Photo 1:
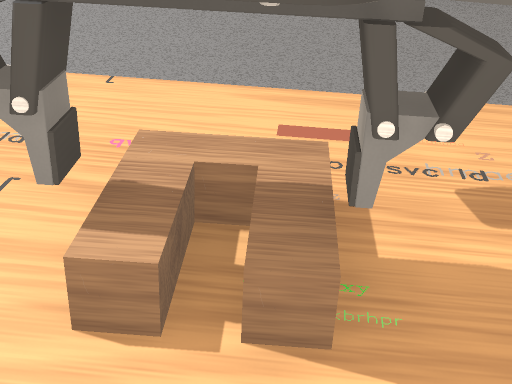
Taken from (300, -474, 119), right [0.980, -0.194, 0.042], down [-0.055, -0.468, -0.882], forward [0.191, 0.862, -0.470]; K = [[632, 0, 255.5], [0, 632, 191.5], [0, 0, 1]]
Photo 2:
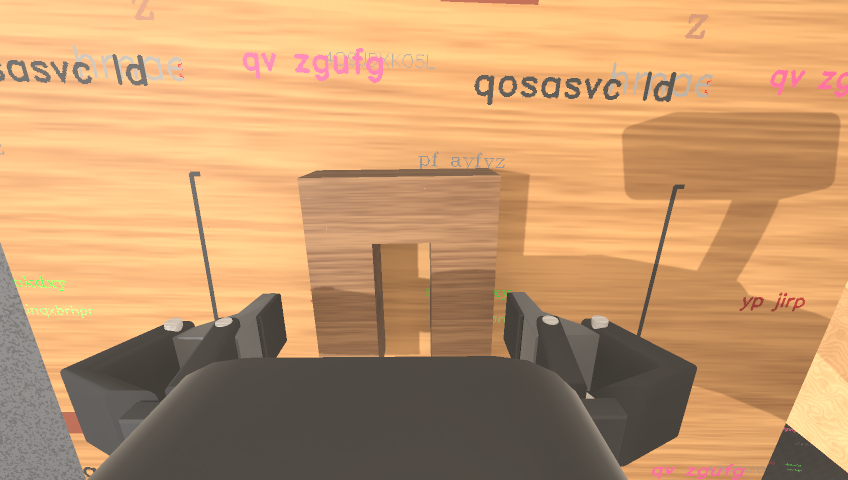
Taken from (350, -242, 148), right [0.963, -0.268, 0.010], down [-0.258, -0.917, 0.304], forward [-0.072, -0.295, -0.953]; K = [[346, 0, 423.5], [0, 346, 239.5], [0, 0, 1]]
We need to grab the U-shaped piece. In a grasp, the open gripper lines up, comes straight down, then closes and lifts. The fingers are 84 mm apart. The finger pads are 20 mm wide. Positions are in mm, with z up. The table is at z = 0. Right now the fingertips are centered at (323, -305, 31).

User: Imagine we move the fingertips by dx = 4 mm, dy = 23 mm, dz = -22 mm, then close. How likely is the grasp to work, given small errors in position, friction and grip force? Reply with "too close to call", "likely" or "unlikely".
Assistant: too close to call
